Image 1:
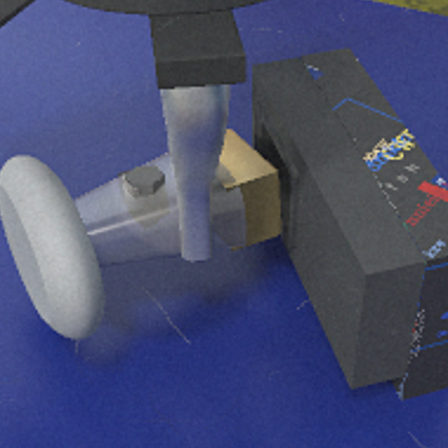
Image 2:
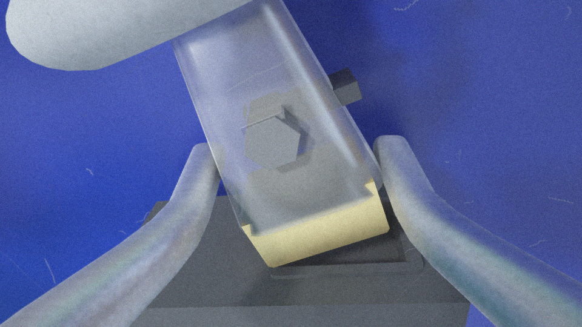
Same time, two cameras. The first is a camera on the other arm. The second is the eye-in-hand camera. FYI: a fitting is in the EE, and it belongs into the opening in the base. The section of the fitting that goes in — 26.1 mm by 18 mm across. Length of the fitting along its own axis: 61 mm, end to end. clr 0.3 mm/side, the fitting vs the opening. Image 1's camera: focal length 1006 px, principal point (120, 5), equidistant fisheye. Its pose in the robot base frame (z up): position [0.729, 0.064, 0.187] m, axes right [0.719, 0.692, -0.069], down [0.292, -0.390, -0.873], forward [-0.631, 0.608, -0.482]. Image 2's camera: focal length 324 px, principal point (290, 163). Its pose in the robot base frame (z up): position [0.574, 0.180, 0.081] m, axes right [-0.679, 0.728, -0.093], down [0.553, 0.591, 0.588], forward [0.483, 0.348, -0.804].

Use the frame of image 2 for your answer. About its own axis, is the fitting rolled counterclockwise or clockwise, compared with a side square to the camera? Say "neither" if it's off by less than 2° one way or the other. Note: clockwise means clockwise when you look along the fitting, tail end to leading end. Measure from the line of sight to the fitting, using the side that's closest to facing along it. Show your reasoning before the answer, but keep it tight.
Across its leading end, its midline runs from (273, 238) to (375, 204)
Square to the camera, that would run from (274, 245) to (372, 198)
So it's rolled about 11° clockwise
So: clockwise
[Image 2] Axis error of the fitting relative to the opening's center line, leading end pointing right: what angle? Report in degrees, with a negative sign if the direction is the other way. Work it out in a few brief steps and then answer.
Leading end at (323, 221)
30 mm back along its center line: (269, 109)
If it were straight, that would be at (300, 102)
The difference has a component of 32.7 px left
At about 5.59 px/mm, that's 32.7 / 5.59 = 5.8 mm
Its tail end leans asin(5.8 / 30) = 11° that way, so its leading end points right
So: 11
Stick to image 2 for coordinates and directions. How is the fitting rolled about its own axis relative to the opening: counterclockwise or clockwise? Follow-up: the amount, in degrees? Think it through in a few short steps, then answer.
Across its leading end, its midline runs from (273, 238) to (375, 204)
Matched to the opening, that would run from (274, 232) to (377, 210)
So it's rolled about 9° counterclockwise
So: counterclockwise, 9°
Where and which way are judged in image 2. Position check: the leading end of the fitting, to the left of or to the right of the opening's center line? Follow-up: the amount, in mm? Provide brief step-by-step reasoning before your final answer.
Leading end at (323, 221), opening at (341, 229)
Gap along the axis ≈ 5.4 mm
Pushed straight in, it lands at (326, 237)
Its miss has a component of 16.0 px left
Scale that way ≈ 4.19 px/mm
Offset = 16.0 / 4.19 = 3.8 mm
So: left, 3.8 mm
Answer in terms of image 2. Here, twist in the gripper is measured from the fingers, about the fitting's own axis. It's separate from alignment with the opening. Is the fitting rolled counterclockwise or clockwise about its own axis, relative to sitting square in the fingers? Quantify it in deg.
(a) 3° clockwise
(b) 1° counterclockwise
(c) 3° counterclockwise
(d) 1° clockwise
c
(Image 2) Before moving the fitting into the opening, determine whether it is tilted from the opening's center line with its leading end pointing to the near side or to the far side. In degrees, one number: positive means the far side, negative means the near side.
-1
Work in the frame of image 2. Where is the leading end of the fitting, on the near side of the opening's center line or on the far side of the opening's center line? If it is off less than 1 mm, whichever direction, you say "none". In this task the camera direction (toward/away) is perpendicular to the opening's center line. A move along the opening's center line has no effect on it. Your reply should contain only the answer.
near side
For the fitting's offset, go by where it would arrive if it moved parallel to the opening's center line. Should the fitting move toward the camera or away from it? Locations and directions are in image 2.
away
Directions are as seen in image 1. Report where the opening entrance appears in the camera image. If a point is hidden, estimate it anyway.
(272, 174)
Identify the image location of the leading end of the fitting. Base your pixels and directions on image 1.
(256, 179)
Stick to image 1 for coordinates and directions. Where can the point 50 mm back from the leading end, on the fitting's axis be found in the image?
(65, 239)
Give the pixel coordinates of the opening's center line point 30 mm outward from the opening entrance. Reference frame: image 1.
(156, 194)
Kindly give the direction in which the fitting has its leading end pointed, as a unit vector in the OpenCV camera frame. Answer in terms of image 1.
[0.93, -0.23, 0.29]
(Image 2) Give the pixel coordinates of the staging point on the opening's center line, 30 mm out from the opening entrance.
(325, 120)
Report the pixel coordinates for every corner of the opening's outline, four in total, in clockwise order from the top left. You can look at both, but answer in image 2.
(290, 206), (392, 198), (406, 258), (282, 263)
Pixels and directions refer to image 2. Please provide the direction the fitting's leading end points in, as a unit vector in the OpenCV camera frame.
[0.38, 0.77, 0.52]
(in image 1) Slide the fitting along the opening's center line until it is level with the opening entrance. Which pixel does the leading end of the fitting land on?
(277, 175)
